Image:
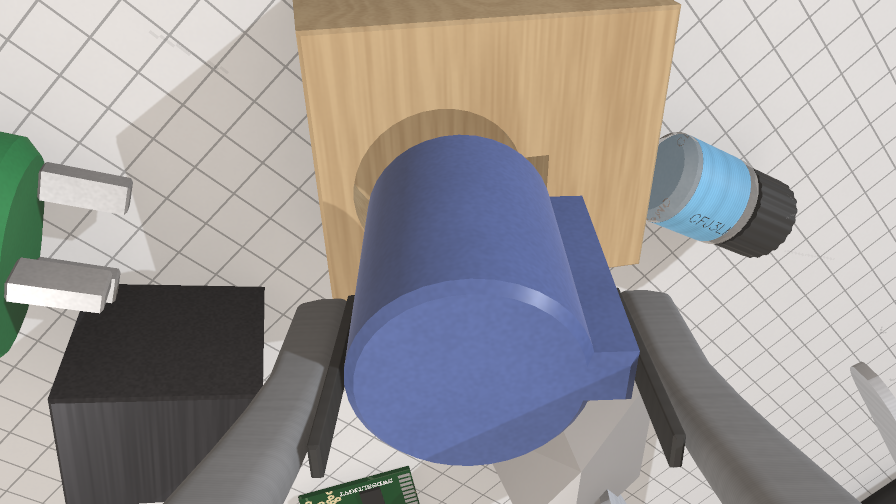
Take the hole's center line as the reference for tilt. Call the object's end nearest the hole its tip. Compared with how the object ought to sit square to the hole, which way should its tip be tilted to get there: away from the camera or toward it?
Toward it
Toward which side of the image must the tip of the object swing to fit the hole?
Left
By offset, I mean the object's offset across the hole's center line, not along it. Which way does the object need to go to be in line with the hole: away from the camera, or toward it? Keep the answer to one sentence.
It needs to go away from the camera.
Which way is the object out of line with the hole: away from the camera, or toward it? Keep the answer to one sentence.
It is out of line toward the camera.
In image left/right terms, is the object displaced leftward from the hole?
No
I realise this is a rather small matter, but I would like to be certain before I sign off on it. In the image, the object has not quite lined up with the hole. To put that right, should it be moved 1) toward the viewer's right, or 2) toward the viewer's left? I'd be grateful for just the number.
2
